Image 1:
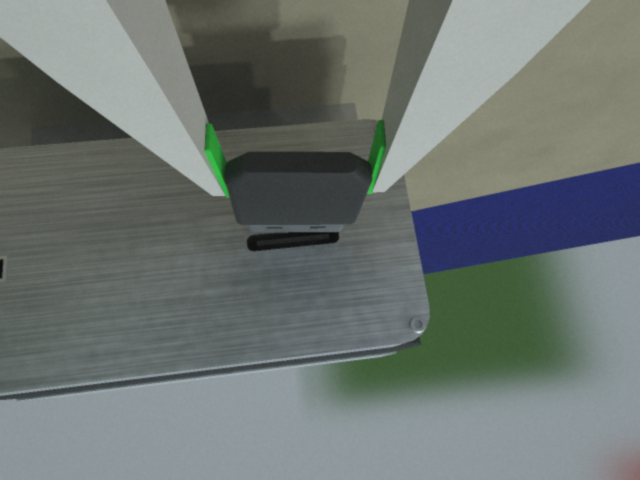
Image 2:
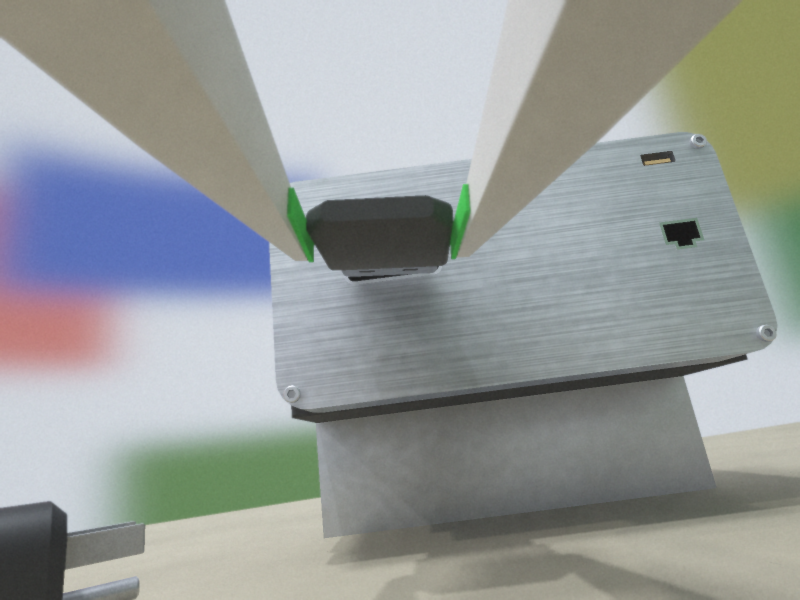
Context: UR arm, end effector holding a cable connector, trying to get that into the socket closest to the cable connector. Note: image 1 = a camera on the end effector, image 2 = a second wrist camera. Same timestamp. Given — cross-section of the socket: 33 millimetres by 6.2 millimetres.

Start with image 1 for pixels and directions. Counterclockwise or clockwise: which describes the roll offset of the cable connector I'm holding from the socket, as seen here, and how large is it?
Clockwise, 5°.

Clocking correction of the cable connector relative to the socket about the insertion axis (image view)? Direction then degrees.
CCW 5 deg

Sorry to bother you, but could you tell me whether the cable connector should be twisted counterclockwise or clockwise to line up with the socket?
Counterclockwise

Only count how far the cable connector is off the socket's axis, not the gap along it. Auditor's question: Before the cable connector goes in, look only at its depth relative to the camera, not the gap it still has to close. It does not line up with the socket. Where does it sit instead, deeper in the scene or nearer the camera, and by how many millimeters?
Deeper in the scene, 2.7 mm

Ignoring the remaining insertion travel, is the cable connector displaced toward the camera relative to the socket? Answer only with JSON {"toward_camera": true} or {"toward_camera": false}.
{"toward_camera": false}

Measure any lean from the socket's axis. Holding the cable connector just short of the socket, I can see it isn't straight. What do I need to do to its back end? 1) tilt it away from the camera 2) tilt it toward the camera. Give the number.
2

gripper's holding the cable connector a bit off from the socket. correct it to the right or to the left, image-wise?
to the left

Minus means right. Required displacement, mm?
0.7 mm
